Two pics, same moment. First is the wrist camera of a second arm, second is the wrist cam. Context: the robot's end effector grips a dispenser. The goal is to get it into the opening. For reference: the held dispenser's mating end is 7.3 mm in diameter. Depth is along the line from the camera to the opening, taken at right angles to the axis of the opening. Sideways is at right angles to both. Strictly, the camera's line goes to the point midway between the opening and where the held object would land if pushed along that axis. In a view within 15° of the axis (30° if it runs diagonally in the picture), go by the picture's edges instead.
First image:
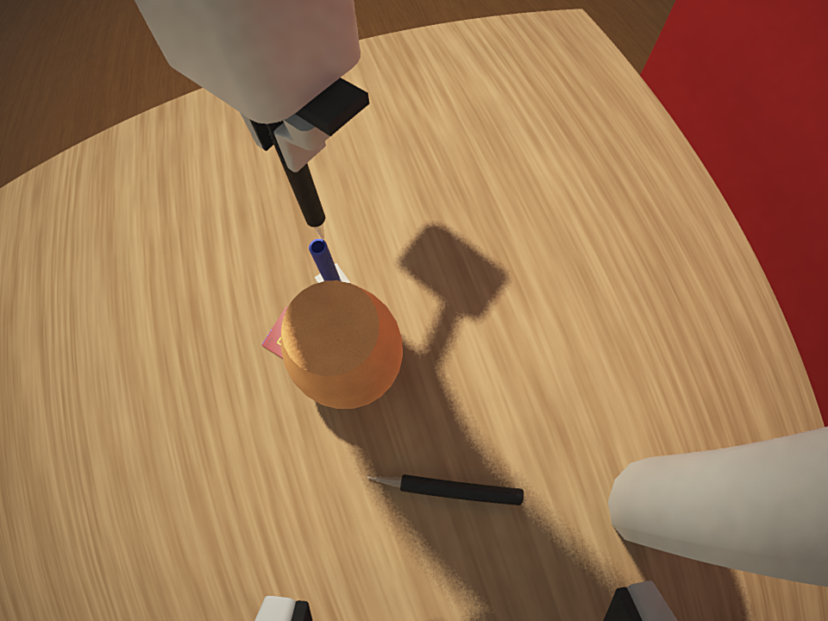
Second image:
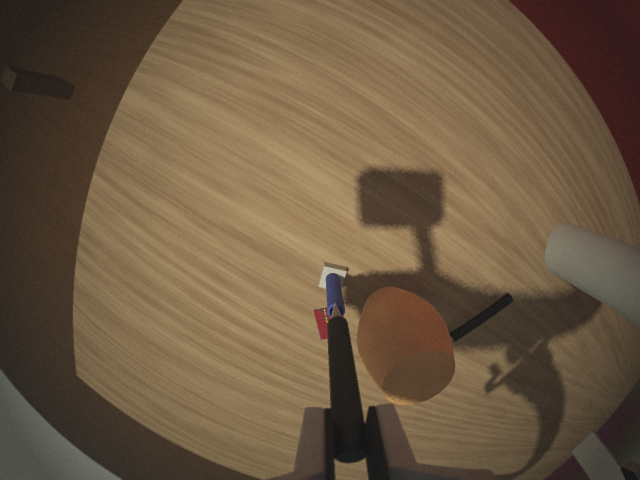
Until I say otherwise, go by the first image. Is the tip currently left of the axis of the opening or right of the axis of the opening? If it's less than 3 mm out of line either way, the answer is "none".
right
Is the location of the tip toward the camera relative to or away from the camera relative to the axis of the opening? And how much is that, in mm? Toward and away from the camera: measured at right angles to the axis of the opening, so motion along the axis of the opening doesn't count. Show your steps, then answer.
The first image: tip at [323, 238], opening at [317, 246]
The second image: tip at [335, 304], opening at [336, 311]
Let g be the gap along the axis, d the offset away from the first image's camera, and s the offset to the right in the first image
s ≈ 4.8 mm
In the first image it looks 3.3 mm out along the axis: 0.49 g + 0.87 d - 0.02 s = 3.3
In the second image it looks -4.4 mm out along the axis: 0.51 g - 0.46 d - 0.73 s = -4.4
Solving: g = 1.2 mm, d = 3.2 mm
Final answer: away, 3.2 mm
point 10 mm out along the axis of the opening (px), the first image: [314, 238]
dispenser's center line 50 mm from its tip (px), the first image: [304, 190]
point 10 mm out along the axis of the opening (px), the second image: [337, 320]
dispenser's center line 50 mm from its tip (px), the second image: [341, 359]
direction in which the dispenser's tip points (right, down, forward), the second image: [0.00, -0.25, 0.97]
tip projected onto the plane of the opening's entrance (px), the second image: [335, 303]
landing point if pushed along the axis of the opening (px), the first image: [323, 238]
